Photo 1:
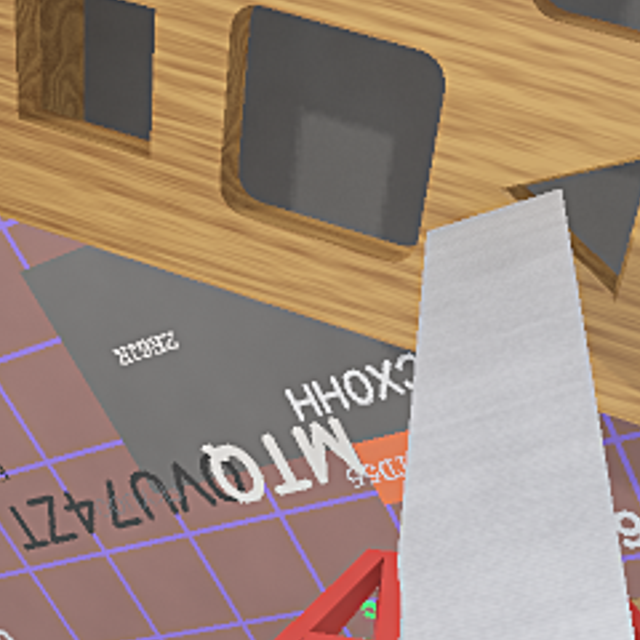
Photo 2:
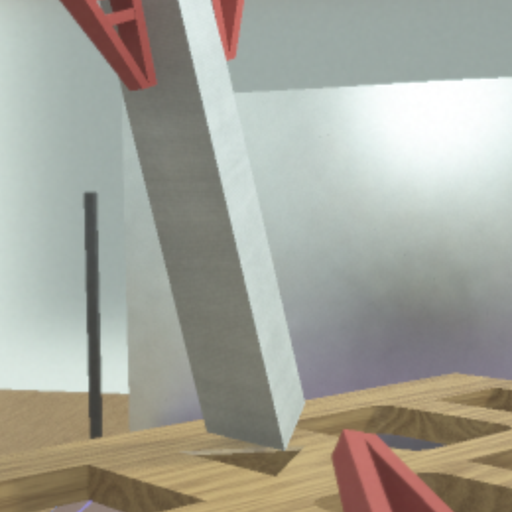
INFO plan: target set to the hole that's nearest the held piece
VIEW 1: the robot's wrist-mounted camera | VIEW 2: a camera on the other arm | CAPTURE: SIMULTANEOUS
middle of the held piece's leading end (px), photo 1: (506, 245)
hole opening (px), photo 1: (589, 216)
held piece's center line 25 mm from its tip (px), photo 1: (510, 321)
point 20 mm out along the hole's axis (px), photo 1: (562, 266)
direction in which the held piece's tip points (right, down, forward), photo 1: [0.02, -0.53, 0.85]
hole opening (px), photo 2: (252, 457)
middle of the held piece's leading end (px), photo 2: (265, 428)
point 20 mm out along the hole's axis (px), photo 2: (250, 357)
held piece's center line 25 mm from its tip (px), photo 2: (239, 318)
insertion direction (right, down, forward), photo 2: [0.02, 1.00, -0.01]
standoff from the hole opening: 0.30 cm
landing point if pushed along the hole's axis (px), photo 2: (265, 442)
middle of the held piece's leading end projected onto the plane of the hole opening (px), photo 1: (510, 238)
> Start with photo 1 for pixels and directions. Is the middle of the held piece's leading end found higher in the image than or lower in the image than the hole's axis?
lower
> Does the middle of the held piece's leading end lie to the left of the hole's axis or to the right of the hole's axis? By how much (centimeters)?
1.28 cm left
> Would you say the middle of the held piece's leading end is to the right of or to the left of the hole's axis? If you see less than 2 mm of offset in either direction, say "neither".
left
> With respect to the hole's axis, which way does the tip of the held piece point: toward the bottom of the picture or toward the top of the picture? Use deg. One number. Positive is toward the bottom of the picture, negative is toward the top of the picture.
-3
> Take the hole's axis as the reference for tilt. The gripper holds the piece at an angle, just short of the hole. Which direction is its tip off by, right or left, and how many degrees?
Left, 16 degrees
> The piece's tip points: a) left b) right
a
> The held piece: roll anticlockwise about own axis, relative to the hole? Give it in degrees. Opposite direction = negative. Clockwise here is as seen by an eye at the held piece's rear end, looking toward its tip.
0
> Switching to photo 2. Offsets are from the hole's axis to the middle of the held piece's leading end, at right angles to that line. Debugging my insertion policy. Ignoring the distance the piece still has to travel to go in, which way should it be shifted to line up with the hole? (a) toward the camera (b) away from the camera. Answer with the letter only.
a
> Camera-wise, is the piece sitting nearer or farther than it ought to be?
farther
